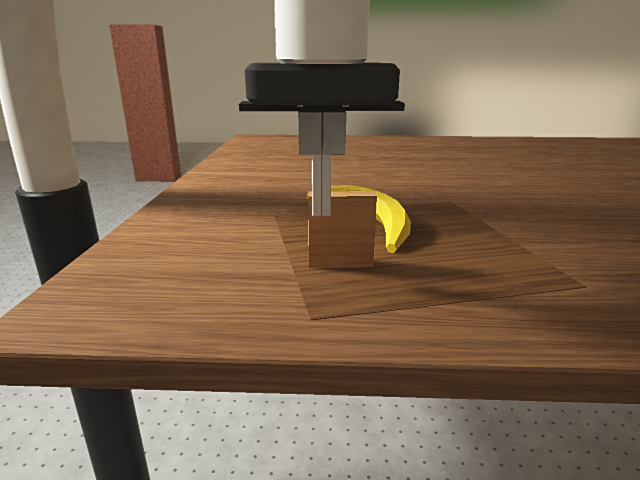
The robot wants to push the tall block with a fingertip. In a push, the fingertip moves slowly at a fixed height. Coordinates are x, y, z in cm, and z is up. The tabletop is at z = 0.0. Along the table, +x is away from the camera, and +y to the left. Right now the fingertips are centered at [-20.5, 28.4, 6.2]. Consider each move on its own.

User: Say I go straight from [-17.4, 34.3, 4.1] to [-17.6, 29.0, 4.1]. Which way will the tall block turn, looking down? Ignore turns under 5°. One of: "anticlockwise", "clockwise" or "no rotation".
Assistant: no rotation

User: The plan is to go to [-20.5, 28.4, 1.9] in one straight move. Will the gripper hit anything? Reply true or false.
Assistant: false

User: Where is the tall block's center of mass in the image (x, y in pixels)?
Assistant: [341, 230]

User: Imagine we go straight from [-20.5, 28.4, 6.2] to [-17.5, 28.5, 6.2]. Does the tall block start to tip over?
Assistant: Yes.
